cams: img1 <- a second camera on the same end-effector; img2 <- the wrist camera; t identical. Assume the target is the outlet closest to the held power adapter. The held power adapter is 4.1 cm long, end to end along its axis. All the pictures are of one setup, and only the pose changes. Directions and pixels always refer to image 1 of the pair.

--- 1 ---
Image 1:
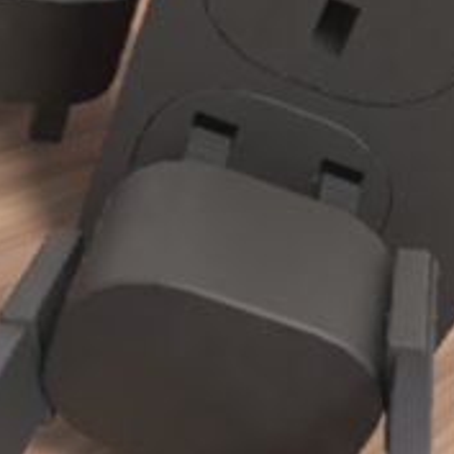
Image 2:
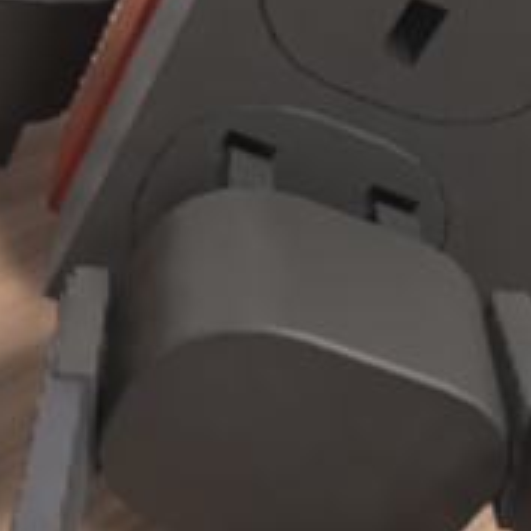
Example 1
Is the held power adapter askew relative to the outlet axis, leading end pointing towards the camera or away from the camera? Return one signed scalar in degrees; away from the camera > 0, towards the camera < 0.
0
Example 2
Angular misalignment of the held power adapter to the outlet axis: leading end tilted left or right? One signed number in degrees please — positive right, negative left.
0
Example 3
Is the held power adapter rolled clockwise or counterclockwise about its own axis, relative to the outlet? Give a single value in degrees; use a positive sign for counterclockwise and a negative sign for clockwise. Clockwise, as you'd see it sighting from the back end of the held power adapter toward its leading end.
0
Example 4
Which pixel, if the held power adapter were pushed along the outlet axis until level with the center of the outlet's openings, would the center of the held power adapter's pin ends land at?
[258, 194]
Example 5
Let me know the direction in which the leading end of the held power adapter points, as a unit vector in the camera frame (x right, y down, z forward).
[0.11, -0.59, 0.80]
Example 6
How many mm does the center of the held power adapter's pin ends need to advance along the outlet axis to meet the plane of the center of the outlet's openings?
2.5 mm

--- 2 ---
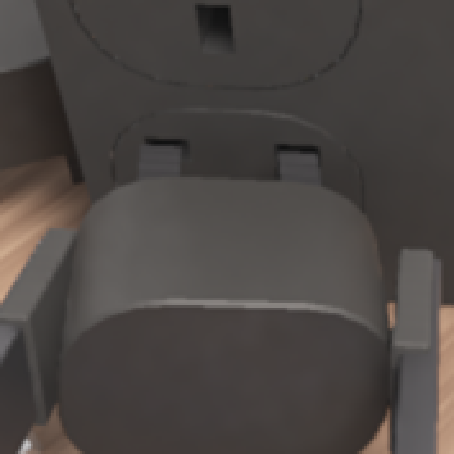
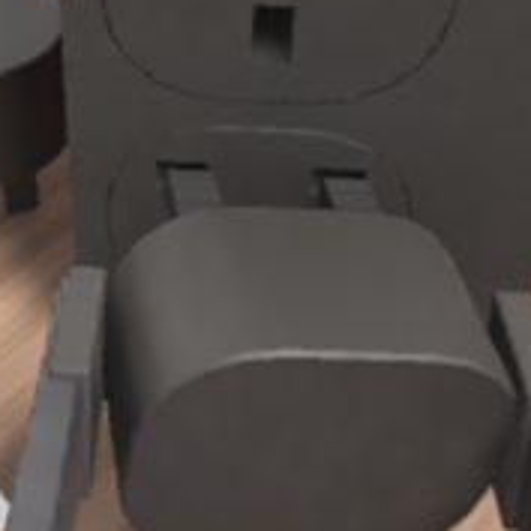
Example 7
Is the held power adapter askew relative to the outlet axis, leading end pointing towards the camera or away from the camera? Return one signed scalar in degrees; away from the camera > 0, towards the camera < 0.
9
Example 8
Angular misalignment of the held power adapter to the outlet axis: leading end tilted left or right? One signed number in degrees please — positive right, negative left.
-9
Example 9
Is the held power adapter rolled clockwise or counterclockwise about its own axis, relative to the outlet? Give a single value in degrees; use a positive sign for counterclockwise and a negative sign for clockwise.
-10
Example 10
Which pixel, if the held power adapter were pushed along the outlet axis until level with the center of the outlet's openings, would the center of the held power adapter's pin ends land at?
[229, 176]
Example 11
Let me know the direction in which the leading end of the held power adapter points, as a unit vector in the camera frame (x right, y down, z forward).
[-0.08, -0.61, 0.79]
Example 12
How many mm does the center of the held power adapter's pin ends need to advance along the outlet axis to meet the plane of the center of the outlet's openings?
5.8 mm

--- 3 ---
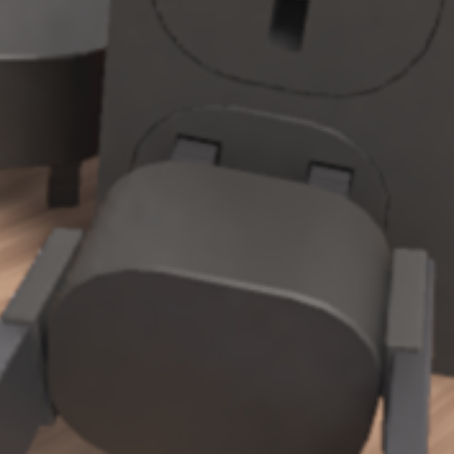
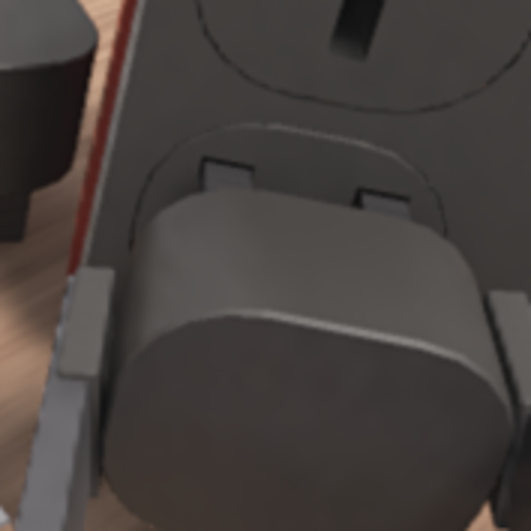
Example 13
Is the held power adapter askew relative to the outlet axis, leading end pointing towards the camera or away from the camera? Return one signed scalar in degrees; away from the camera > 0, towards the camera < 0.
0
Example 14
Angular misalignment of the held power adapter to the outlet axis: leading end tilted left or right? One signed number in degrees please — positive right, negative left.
0
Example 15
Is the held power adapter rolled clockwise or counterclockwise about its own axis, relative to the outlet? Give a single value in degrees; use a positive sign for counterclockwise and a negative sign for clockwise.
0
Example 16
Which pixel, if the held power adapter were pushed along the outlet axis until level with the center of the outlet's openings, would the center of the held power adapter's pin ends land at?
[255, 208]
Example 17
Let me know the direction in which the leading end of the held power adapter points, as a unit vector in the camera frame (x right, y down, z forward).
[0.11, -0.52, 0.85]
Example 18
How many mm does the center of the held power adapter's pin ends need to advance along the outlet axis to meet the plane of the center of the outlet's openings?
0.5 mm

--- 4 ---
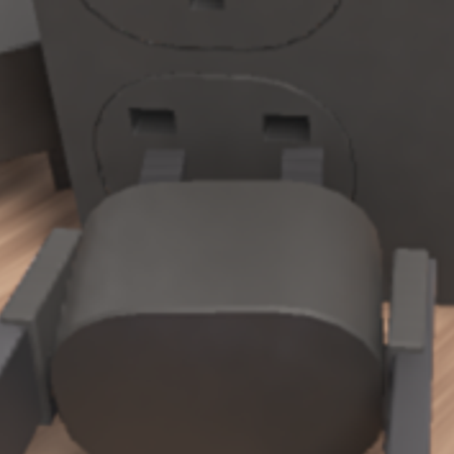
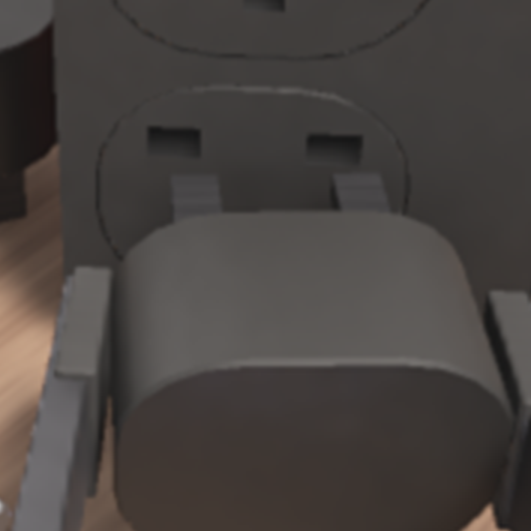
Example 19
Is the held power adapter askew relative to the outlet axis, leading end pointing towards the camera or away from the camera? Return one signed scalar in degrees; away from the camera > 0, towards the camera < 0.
0
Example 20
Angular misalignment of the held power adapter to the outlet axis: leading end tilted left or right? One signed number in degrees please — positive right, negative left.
-6
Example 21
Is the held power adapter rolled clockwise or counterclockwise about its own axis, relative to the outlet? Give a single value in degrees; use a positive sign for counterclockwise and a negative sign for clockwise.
0
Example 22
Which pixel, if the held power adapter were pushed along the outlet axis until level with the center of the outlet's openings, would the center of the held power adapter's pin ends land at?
[242, 188]
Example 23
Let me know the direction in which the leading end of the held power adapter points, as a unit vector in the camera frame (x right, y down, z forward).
[0.02, -0.62, 0.78]
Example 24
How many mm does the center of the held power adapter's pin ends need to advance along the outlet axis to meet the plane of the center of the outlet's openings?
3.2 mm

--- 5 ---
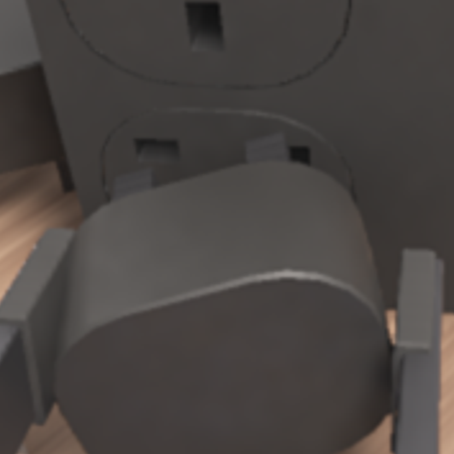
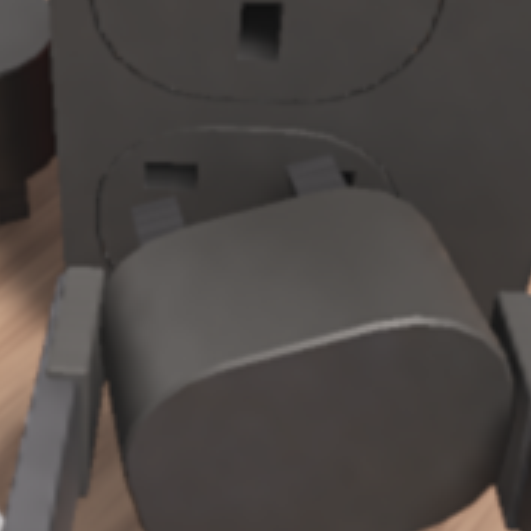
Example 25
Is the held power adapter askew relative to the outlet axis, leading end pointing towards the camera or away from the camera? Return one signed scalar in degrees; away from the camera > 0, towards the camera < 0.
10
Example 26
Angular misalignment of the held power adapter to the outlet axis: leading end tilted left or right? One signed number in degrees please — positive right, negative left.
-11
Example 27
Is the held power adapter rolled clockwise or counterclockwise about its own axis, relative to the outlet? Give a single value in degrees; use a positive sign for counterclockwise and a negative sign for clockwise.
12
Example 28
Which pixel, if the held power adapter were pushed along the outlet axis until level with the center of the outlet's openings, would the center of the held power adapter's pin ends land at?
[224, 185]
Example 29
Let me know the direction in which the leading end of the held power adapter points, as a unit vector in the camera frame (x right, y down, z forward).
[-0.10, -0.56, 0.82]
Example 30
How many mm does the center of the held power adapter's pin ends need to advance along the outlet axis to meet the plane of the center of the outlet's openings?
4.9 mm

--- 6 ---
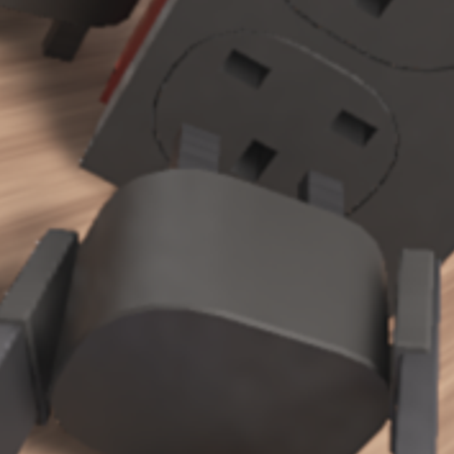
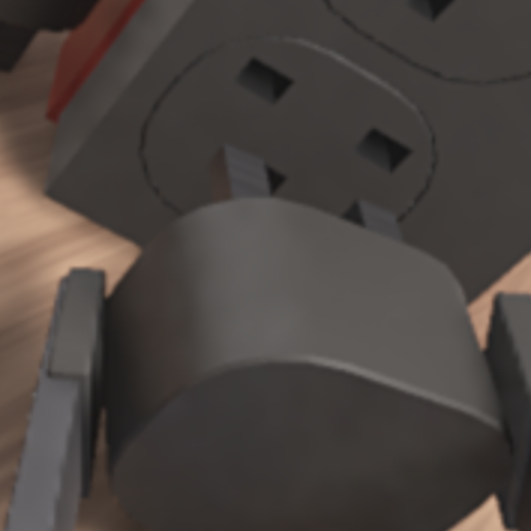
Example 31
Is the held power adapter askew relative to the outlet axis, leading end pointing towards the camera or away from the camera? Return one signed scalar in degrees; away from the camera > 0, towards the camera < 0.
-3
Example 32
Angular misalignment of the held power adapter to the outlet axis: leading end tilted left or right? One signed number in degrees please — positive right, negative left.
-9
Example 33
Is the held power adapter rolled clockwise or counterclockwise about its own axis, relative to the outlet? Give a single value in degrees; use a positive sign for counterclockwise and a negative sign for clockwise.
2
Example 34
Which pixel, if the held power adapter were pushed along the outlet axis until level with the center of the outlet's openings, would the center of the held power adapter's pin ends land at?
[253, 128]
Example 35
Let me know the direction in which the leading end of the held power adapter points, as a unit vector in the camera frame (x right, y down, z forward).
[-0.01, -0.67, 0.75]
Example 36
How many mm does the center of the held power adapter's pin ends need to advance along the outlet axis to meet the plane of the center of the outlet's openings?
19.2 mm
